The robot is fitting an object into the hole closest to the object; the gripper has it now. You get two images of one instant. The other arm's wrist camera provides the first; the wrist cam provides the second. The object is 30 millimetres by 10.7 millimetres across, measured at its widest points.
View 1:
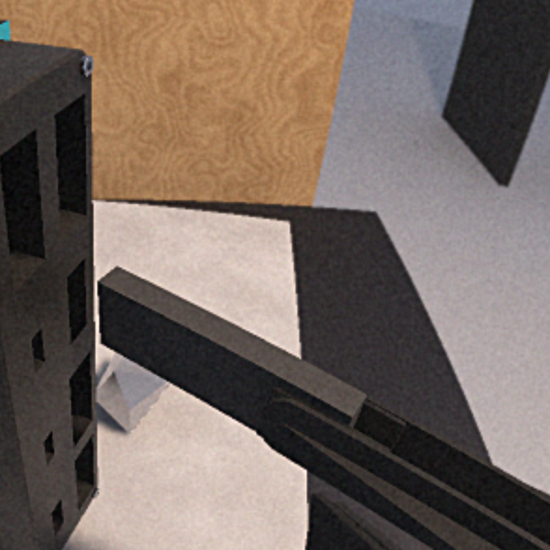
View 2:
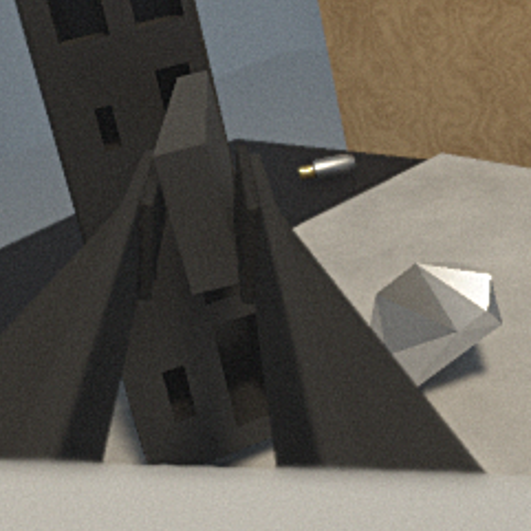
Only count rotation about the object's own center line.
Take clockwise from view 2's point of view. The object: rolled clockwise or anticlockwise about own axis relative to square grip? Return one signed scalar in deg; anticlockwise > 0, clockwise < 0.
17
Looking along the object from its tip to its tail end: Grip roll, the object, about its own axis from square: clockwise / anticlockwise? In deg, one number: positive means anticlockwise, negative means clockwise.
-17
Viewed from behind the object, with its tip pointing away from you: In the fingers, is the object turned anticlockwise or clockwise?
anticlockwise
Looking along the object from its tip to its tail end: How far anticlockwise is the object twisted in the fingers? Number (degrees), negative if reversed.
-17
